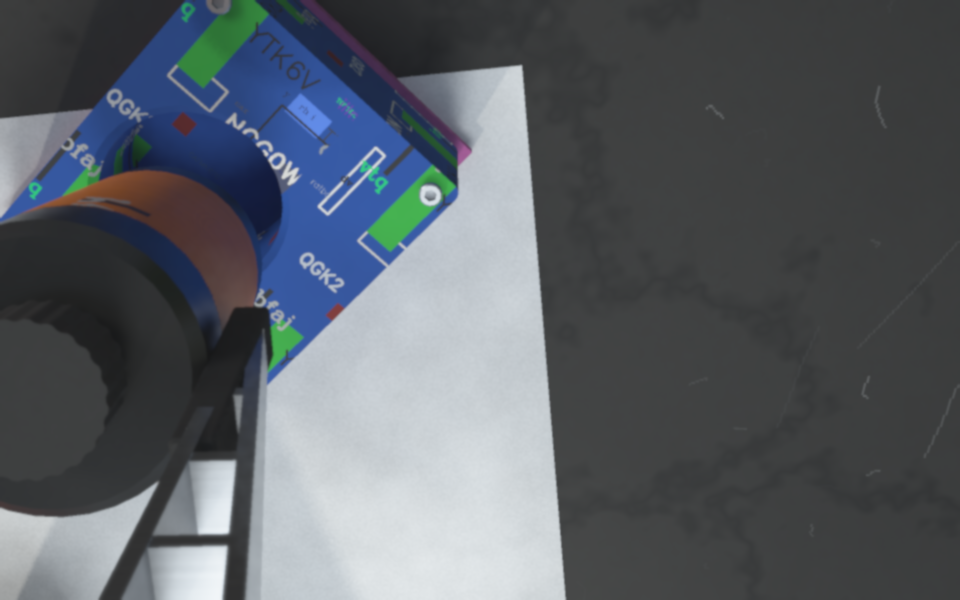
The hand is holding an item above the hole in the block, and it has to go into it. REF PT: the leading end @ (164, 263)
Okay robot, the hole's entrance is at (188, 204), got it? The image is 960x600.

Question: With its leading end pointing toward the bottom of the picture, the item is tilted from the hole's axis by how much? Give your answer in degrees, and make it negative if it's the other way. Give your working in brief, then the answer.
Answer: Leading end at (164, 263)
50 mm back along its center line: (115, 310)
If it were straight, that would be at (96, 367)
The difference has a component of 54.7 px toward the top of the picture
At about 5.07 px/mm, that's 54.7 / 5.07 = 10.8 mm
Its tail end leans asin(10.8 / 50) = 12° that way, so its leading end points toward the bottom of the picture
Answer: 12
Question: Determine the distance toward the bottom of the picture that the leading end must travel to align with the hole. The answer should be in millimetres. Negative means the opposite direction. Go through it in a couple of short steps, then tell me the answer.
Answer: Leading end at (164, 263), hole at (188, 204)
Gap along the axis ≈ 24.9 mm
Pushed straight in, it lands at (189, 224)
Its miss has a component of 20.4 px toward the bottom of the picture
Scale that way ≈ 3.92 px/mm
Offset = 20.4 / 3.92 = 5.2 mm
Answer: -5.2
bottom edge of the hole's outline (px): (198, 288)
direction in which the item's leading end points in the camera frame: [-0.11, -0.20, 0.97]
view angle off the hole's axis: 23 degrees
